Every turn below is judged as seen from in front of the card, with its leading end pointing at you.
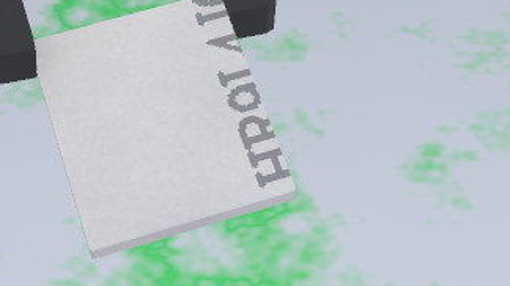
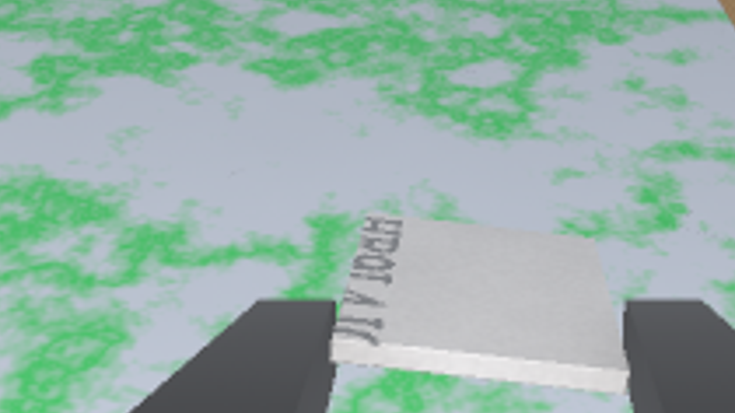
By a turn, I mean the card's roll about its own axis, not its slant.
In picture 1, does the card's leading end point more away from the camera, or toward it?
Toward

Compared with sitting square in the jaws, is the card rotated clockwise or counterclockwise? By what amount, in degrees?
Counterclockwise, 7°
